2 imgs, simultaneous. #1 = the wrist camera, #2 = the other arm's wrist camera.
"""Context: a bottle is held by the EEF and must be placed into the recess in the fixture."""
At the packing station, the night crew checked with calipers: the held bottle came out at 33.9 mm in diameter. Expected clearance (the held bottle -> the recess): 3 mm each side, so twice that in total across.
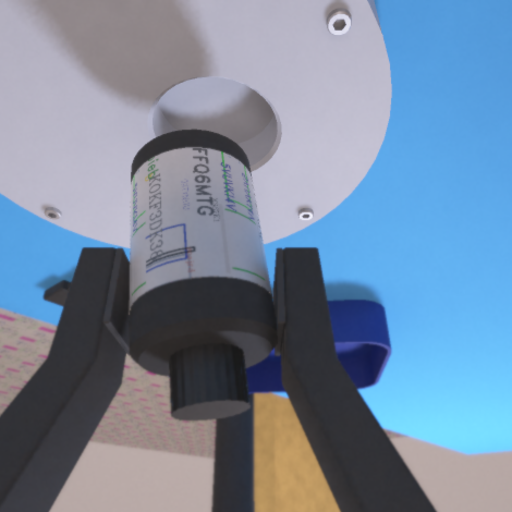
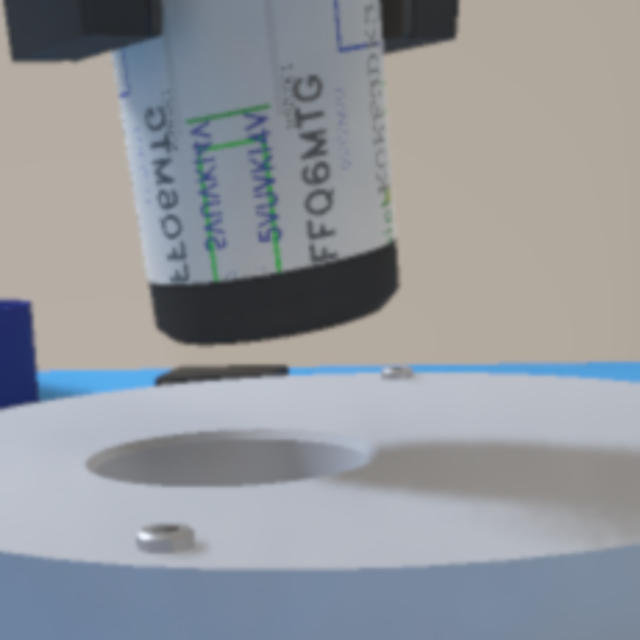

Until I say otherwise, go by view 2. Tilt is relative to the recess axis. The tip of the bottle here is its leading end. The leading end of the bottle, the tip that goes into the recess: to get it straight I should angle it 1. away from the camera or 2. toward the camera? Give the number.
2

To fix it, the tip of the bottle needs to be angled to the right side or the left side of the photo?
It needs to be angled to the left side.

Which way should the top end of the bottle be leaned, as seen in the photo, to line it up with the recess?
Right

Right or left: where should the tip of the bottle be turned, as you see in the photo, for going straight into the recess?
left

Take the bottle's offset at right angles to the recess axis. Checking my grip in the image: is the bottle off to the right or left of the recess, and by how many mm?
Right, 7.1 mm

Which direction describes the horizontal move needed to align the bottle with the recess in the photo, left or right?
Left

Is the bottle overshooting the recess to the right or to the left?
right
